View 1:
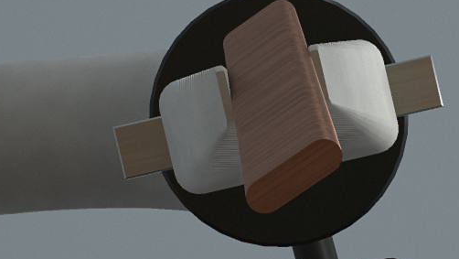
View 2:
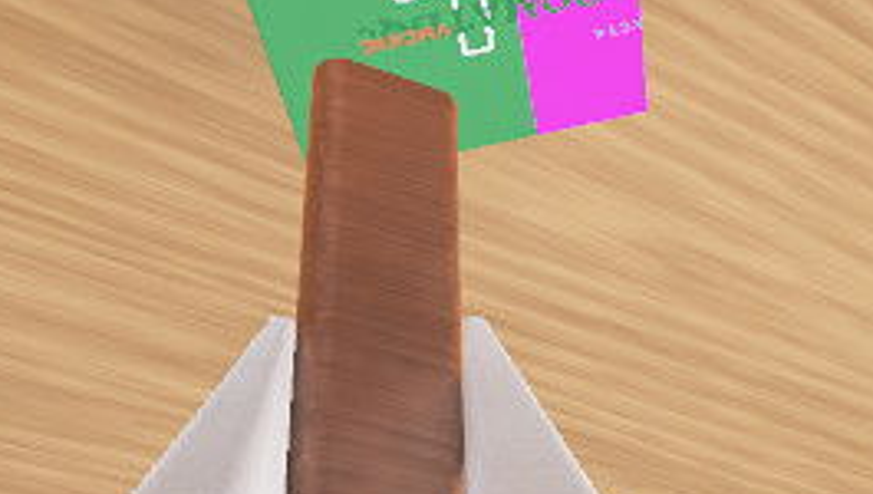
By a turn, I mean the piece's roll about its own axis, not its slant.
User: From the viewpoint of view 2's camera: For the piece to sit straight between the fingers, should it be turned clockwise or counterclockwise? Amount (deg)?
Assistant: counterclockwise, 23°
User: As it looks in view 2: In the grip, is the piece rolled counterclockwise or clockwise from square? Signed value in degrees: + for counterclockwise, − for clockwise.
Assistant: -23
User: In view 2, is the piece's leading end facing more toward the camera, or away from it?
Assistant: away
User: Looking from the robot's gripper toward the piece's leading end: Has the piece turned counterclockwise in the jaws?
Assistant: no
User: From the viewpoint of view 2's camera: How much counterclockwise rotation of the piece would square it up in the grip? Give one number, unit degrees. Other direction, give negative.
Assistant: 23
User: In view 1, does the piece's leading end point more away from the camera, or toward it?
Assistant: toward
